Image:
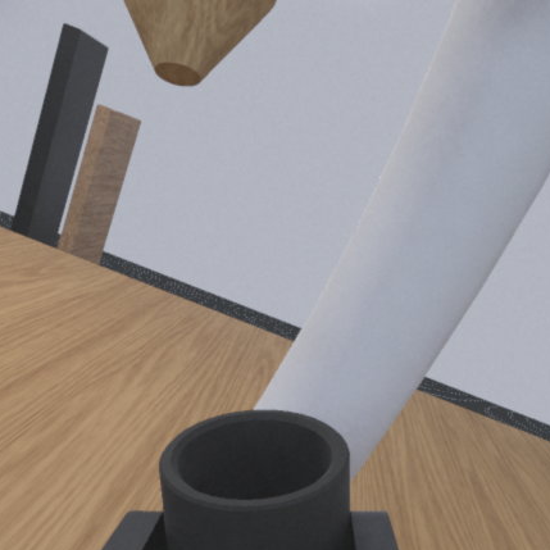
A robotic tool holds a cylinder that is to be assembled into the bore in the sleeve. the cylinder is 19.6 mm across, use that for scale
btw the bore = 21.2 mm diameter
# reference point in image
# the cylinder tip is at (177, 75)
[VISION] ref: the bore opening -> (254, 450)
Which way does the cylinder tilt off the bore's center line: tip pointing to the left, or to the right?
Left

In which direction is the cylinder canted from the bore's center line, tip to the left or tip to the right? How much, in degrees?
Left, 12°

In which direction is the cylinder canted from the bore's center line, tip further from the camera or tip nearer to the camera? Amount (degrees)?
Nearer, 19°

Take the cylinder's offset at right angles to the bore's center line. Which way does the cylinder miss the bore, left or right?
left

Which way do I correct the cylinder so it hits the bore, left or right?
right

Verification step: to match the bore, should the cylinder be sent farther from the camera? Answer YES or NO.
YES
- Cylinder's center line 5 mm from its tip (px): (184, 32)
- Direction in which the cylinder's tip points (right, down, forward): [-0.13, 0.99, -0.09]
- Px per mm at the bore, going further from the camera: 3.7
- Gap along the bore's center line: 47.8 mm
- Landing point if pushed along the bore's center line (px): (208, 459)
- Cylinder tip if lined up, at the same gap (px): (234, 75)
